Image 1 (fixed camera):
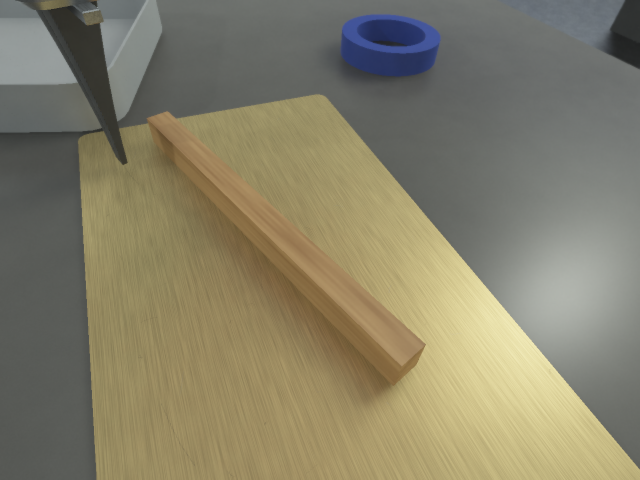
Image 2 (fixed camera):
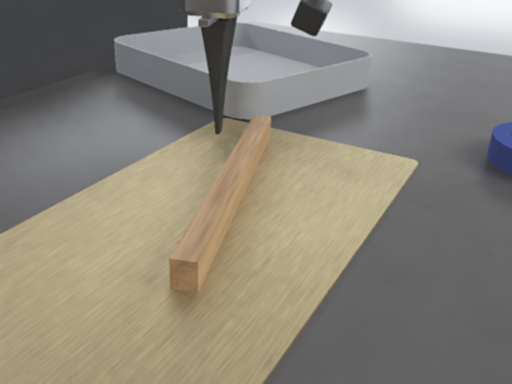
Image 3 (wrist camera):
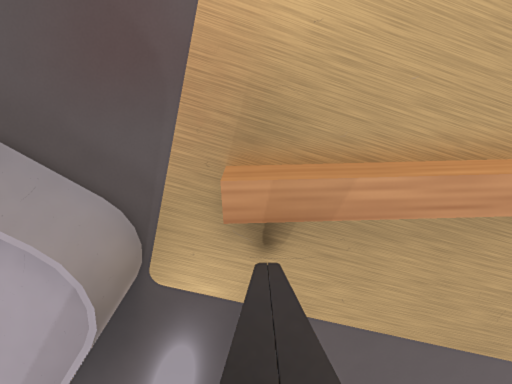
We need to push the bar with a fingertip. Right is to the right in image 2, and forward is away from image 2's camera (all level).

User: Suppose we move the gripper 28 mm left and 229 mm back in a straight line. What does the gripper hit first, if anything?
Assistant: Nothing
